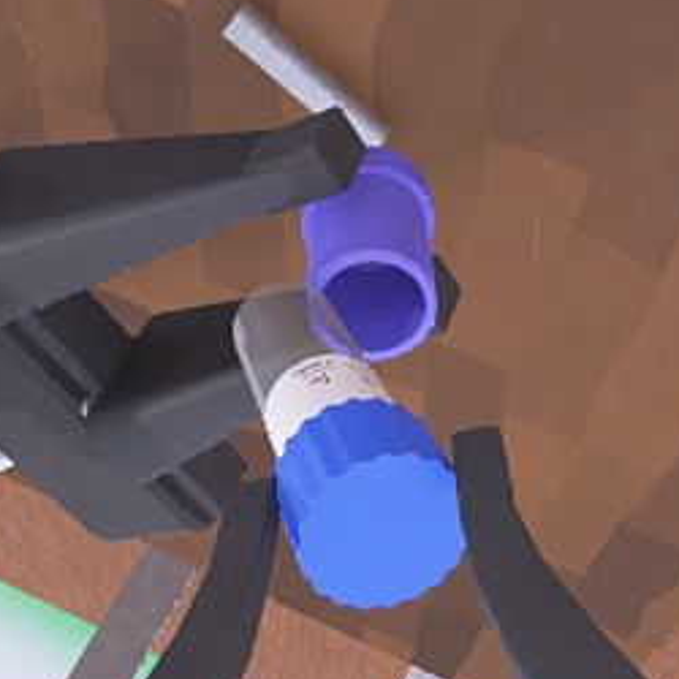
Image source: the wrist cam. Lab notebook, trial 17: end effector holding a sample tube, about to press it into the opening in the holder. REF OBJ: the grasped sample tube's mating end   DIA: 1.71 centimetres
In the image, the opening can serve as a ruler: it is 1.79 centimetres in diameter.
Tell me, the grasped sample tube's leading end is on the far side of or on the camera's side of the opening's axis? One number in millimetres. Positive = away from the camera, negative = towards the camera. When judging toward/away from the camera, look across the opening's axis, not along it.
2.3
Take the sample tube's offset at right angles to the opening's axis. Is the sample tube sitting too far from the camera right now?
Yes
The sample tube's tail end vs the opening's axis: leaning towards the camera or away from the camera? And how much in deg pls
10 deg towards
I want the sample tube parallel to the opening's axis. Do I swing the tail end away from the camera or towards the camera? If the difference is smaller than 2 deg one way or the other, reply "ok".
Away
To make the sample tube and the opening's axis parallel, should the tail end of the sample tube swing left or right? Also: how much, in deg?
13 deg left
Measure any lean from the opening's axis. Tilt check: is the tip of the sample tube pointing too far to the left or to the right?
left
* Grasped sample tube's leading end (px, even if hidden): (284, 326)
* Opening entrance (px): (372, 308)
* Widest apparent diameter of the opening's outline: 108 px
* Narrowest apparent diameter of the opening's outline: 91 px
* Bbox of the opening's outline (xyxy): [318, 261, 425, 352]
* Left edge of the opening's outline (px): (318, 307)
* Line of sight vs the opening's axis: 33 deg
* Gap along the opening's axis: 2.3 mm
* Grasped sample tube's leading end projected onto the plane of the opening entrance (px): (284, 318)
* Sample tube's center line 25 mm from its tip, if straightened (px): (277, 421)
